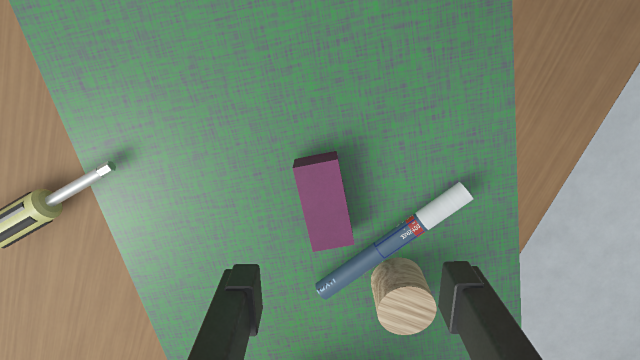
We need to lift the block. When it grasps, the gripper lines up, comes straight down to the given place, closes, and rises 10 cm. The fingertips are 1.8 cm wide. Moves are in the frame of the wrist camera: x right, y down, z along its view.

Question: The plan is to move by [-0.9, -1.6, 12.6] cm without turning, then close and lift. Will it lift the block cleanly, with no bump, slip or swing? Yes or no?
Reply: No

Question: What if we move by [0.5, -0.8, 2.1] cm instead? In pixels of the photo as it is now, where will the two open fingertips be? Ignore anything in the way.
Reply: [281, 254] and [437, 252]
